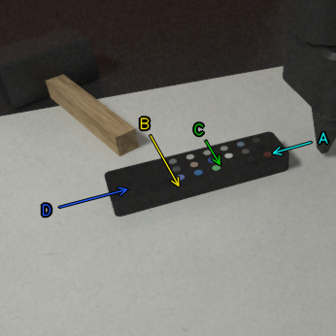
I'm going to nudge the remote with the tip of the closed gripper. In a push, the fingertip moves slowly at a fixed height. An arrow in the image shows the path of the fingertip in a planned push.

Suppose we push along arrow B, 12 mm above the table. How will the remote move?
It slides, and turns counterclockwise by about 25° (seen from above).
